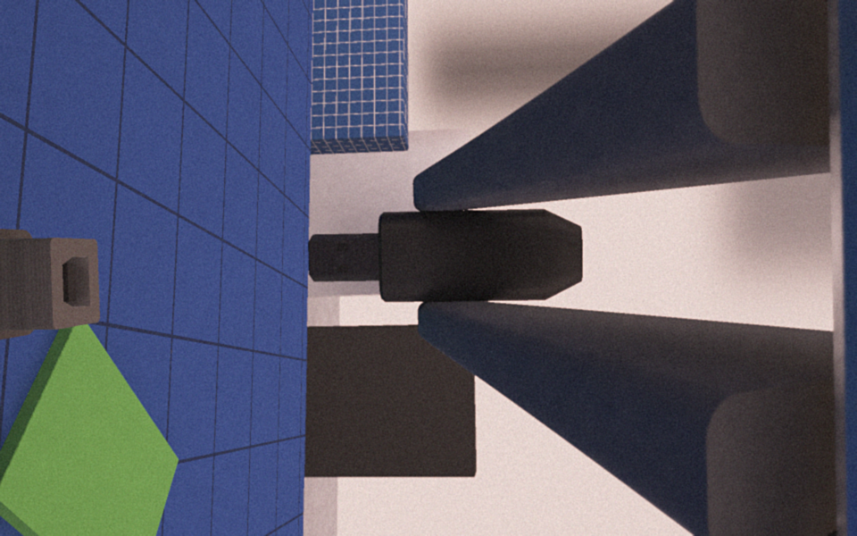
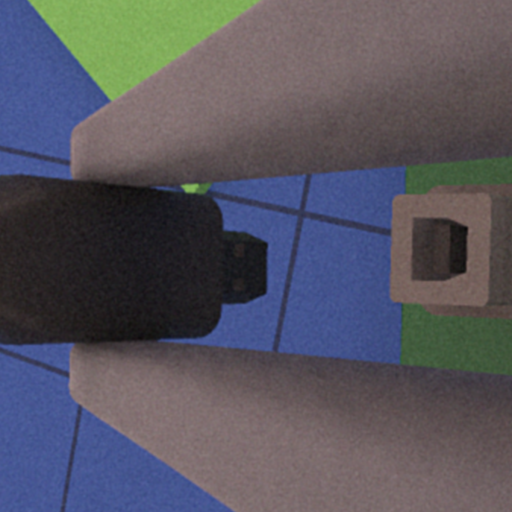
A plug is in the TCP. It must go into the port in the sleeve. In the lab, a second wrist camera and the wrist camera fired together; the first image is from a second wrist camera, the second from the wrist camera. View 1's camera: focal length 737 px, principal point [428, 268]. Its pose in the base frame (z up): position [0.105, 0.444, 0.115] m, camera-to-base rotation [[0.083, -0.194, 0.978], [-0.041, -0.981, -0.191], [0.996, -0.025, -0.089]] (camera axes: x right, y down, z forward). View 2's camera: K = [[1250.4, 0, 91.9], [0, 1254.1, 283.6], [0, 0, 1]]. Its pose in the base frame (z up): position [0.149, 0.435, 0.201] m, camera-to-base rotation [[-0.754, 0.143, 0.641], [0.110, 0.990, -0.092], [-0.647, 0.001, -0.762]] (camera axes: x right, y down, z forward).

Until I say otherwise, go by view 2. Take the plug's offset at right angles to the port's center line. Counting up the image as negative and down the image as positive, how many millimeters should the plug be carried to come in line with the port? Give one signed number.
-3.0 mm
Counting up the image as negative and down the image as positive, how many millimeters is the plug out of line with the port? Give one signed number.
+3.0 mm
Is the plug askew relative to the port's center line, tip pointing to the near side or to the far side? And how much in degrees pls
near side, 1 deg
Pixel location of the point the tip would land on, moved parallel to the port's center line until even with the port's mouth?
[401, 270]
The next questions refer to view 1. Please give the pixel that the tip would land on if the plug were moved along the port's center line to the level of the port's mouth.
[93, 263]
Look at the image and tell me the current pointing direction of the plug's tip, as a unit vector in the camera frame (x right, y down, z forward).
[-1.00, 0.02, 0.07]
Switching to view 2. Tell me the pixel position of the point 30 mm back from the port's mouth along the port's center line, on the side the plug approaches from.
[324, 243]
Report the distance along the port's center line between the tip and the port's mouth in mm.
38.9 mm
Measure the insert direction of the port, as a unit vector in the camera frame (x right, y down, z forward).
[0.65, 0.00, 0.76]
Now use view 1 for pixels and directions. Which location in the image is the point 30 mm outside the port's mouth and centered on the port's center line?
[251, 277]
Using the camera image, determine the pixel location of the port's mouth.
[76, 282]
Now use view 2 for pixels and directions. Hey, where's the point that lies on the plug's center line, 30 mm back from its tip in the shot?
[58, 261]
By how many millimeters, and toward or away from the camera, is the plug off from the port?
5.3 mm away from the camera.
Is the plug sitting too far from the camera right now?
Yes
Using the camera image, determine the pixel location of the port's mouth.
[439, 249]
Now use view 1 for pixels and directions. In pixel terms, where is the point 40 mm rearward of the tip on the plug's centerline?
[551, 254]
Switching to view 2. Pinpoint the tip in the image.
[241, 268]
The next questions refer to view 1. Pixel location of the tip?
[313, 258]
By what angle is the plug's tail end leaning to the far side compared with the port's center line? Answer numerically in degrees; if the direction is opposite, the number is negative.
1
